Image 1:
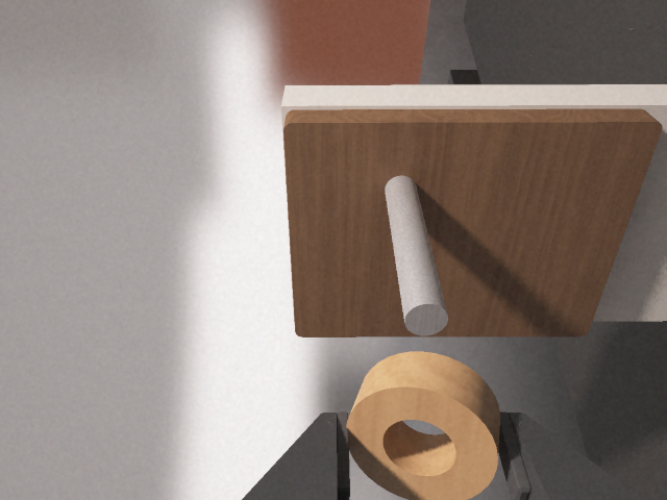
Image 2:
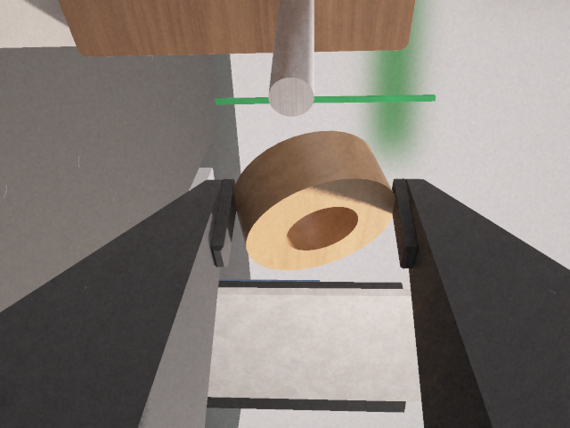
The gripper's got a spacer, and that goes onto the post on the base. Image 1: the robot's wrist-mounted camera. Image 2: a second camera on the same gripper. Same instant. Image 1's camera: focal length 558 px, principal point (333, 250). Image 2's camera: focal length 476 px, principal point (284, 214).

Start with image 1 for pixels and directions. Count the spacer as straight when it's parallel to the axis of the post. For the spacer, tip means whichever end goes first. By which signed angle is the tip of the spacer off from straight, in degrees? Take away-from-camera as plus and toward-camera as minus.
+13°

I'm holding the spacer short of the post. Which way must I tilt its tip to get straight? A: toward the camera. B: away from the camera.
A

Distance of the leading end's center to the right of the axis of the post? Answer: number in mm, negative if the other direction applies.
-2.8

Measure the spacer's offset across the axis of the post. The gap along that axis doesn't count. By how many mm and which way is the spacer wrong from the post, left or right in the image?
2.8 mm left

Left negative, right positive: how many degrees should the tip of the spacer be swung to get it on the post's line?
-15°

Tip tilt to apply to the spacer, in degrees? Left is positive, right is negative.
+15°

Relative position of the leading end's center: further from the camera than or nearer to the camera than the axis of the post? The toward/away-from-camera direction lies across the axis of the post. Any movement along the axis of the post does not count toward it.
nearer

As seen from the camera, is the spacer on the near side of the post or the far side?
near
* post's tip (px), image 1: (426, 320)
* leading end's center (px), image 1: (427, 408)
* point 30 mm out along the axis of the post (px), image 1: (450, 440)
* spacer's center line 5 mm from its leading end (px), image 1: (423, 428)
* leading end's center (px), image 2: (304, 182)
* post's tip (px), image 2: (291, 97)
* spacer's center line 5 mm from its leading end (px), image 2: (313, 206)
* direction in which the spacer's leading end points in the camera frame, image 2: [-0.26, -0.80, 0.54]
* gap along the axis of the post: 24.0 mm
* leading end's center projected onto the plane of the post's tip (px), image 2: (306, 101)
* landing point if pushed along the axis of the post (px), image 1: (412, 316)

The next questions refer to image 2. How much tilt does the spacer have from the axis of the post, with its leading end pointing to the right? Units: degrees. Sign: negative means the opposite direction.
-18

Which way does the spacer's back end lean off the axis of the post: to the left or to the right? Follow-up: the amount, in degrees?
right, 18 deg
